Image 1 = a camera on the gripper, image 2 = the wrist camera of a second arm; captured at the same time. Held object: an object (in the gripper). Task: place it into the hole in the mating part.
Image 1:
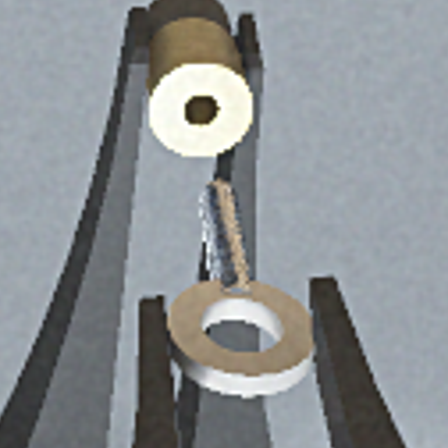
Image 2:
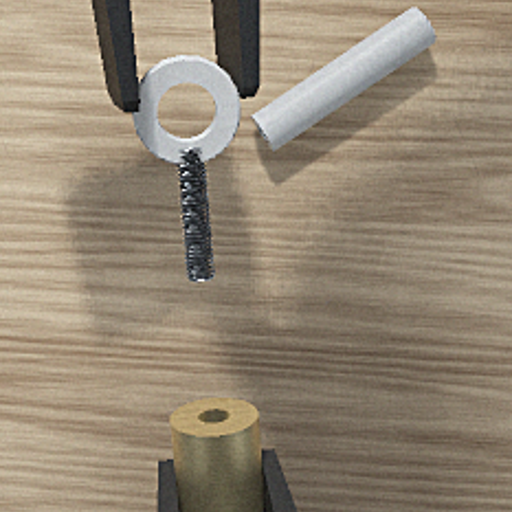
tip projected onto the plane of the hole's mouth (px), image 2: (213,416)
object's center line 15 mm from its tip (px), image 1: (231,284)
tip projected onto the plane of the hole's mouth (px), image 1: (200,109)
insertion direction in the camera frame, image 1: [-0.08, -0.31, 0.95]
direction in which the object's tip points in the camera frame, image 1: [-0.07, -0.39, 0.92]
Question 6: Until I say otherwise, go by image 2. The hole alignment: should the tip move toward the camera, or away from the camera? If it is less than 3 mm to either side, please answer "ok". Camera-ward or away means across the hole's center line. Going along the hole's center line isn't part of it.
ok
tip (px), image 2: (200,277)
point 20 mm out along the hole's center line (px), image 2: (201,277)
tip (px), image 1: (217,194)
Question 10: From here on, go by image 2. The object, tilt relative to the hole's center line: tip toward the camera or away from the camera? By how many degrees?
away, 4°
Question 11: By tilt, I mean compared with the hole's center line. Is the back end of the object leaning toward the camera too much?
Yes
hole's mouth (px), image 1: (201,110)
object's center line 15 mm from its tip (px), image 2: (191,168)
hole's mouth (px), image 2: (214,416)
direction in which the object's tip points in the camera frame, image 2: [0.09, 0.95, 0.29]
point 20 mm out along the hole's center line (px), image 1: (218,195)
